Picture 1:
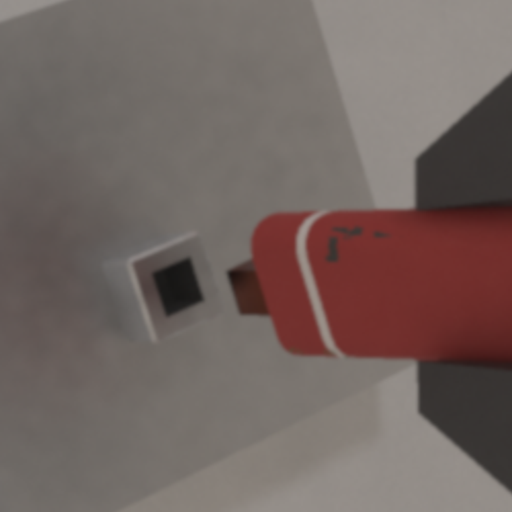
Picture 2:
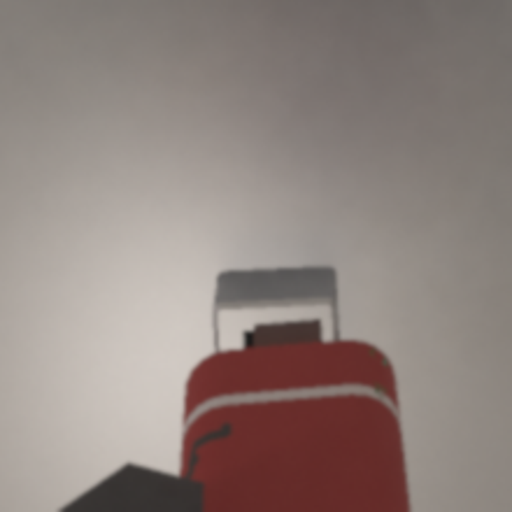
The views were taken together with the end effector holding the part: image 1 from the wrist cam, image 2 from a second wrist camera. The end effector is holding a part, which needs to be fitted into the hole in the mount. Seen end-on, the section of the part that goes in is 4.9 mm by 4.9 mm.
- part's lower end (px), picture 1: [249, 284]
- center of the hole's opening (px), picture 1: [178, 287]
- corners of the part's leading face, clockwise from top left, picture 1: [224, 270], [259, 253], [273, 297], [238, 315]
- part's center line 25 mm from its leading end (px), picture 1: [450, 284]
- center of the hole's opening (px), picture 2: [277, 359]
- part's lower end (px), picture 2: [289, 351]
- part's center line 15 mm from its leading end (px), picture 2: [292, 464]
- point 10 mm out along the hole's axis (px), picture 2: [272, 435]
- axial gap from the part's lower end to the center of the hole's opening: 0.0062 m
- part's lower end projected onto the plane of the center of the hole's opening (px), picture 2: [291, 309]
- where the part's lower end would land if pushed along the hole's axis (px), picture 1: [213, 284]

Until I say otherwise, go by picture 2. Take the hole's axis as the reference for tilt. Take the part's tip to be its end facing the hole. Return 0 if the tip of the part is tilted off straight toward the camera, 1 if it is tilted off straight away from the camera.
1

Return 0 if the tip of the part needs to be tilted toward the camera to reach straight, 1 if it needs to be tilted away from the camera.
0

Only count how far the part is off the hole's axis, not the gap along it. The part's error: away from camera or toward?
Toward the camera.

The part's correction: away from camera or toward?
Away from the camera.

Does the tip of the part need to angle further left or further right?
Further right

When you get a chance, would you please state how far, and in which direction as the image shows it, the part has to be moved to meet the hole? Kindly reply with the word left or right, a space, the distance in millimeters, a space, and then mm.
left 0.9 mm

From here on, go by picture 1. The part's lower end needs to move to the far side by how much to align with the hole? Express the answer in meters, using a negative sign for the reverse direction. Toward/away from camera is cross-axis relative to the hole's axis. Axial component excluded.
-0.0044
